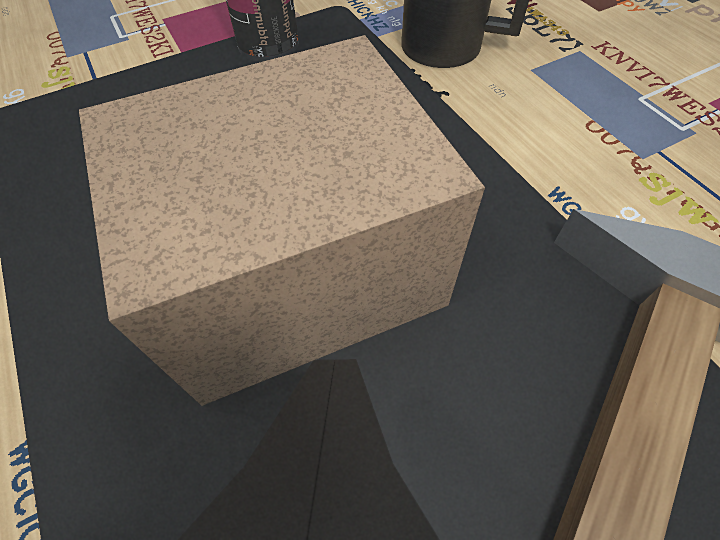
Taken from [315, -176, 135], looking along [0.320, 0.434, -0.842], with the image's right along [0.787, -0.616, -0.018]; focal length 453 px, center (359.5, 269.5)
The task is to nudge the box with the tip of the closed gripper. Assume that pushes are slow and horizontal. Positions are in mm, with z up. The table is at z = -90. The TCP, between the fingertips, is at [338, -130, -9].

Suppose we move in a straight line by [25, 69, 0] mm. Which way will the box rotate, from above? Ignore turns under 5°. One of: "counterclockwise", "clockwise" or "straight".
straight
